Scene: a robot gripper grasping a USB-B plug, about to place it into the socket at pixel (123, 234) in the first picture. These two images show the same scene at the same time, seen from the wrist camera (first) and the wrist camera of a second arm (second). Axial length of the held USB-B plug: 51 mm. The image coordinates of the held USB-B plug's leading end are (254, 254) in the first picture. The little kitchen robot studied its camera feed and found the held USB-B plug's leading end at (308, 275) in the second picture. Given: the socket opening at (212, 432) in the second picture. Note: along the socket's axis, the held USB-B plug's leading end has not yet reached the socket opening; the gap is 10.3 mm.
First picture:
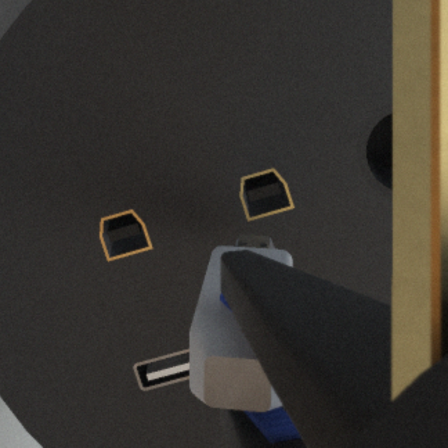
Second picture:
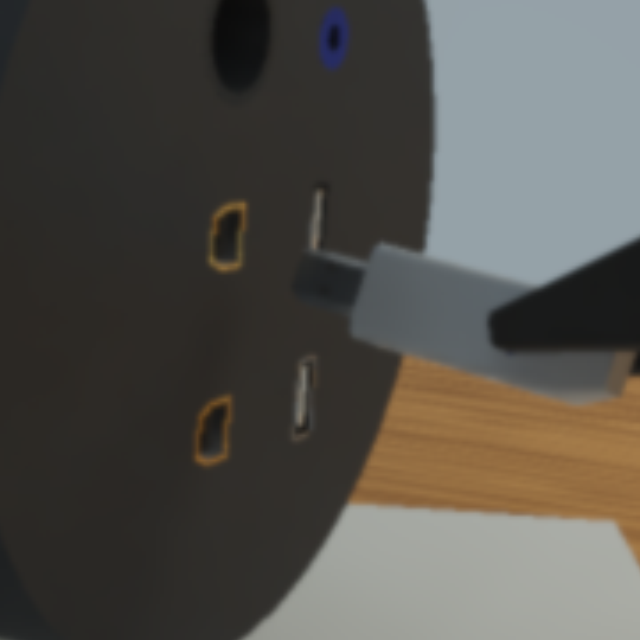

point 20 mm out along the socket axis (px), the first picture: (114, 280)
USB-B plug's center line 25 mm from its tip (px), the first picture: (247, 306)
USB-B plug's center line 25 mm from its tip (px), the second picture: (454, 316)
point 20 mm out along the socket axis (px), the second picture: (334, 457)
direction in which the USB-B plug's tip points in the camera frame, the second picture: [-0.85, -0.23, 0.48]
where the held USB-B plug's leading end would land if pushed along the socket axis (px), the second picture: (247, 265)
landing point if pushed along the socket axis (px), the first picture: (251, 232)

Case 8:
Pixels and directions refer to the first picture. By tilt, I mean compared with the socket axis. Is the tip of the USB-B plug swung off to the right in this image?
Yes.

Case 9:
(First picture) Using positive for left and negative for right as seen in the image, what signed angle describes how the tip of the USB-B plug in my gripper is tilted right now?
-6.4°

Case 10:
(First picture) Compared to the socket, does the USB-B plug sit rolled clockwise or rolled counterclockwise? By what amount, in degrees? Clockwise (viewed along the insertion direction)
17.7 deg clockwise

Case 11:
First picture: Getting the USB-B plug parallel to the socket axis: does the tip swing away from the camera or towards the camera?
towards

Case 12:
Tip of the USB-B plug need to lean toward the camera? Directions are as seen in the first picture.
Yes

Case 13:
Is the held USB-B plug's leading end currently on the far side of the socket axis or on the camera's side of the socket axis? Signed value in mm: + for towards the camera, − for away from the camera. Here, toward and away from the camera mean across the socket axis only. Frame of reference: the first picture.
2
